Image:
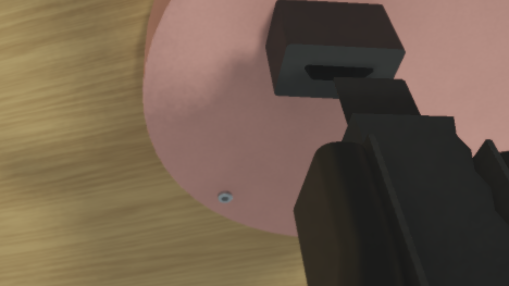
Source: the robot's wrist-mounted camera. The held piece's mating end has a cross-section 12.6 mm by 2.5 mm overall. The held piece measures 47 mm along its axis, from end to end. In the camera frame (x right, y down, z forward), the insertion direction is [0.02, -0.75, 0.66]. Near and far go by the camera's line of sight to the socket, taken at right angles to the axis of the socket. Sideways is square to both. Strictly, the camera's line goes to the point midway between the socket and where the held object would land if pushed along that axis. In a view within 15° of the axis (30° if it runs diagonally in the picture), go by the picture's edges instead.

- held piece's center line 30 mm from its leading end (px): (418, 218)
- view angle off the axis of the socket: 40 deg
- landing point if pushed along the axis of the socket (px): (353, 50)
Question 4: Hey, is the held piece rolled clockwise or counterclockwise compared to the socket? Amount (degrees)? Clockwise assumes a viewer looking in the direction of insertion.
counterclockwise, 1 deg
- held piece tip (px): (366, 83)
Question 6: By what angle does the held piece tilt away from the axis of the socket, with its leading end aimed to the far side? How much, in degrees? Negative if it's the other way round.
0
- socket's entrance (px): (337, 73)
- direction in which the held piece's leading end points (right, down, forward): [0.02, -0.75, 0.66]
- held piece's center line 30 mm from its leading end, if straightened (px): (418, 218)
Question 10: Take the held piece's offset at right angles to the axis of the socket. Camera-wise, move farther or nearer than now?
Farther
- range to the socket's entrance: 11.3 cm
